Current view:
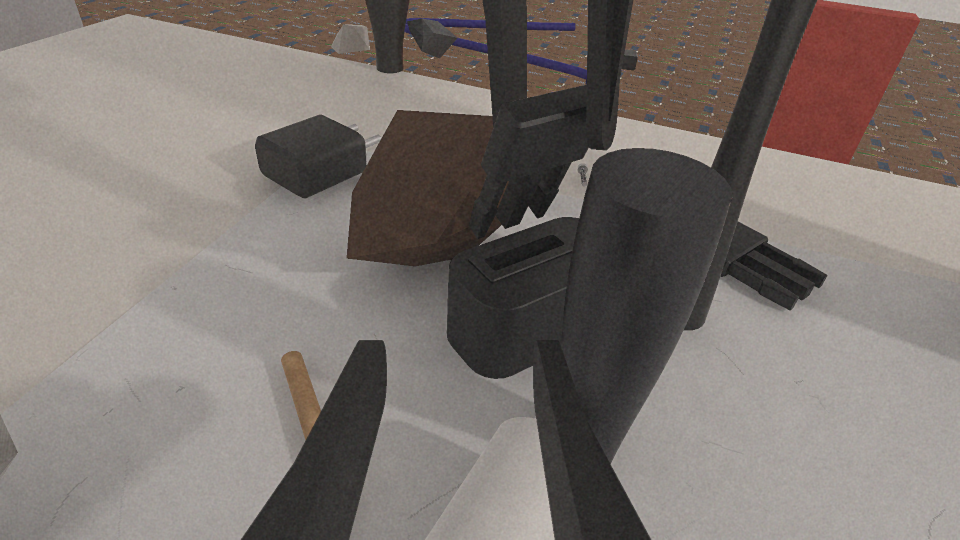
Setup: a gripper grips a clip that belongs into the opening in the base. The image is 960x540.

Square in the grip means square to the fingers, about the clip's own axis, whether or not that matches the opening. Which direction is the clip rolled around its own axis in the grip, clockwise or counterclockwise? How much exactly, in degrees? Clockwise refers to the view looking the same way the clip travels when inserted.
35 degrees clockwise
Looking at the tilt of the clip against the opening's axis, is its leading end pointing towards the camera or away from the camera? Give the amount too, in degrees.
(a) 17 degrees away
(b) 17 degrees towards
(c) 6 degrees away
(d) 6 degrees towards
a
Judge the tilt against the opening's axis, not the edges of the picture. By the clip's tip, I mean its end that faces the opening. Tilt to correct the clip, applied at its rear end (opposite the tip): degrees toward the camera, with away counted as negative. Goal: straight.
-17°
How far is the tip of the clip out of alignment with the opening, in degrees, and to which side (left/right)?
12 degrees, left
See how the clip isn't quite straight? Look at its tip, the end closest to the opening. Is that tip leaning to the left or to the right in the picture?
Left
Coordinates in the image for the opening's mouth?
(525, 251)
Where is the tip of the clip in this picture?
(507, 220)
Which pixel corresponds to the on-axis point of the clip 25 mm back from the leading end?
(528, 172)
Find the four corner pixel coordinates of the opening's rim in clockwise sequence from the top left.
(482, 259), (553, 234), (565, 244), (494, 271)
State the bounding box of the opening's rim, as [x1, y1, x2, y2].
[482, 234, 565, 271]
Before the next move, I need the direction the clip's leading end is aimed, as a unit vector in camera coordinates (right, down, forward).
[-0.23, 0.53, 0.81]
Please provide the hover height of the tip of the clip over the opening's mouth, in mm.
12.6
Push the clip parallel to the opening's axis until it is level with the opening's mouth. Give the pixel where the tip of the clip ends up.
(504, 249)
